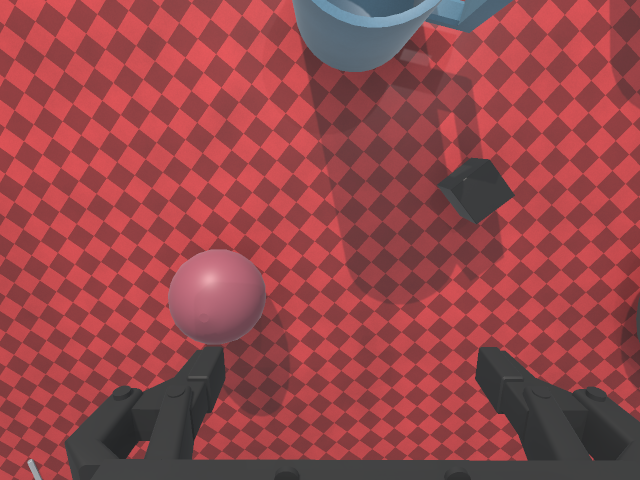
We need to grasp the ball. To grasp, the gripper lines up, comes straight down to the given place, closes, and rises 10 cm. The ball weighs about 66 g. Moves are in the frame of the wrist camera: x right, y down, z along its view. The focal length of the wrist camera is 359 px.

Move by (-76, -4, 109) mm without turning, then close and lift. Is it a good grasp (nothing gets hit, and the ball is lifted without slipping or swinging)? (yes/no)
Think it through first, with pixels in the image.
Open fingertips: (153, 299) and (287, 299)
Their height above the table: 25 mm
Way in: clear.
The fingers overlap it by 34 mm from their tips.
Width at the pads: 58 mm
Once gripped, the pads press on it head-on.
Weight: about 66 g
Center of mass: (218, 295), 5 mm horizontally from the middle of where it's gripped
The pads can hold that.
Answer: yes

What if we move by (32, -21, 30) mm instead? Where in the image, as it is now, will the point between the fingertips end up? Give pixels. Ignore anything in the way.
(417, 292)

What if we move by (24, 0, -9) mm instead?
(427, 372)

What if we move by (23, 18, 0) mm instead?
(417, 415)

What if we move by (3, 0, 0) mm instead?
(358, 363)
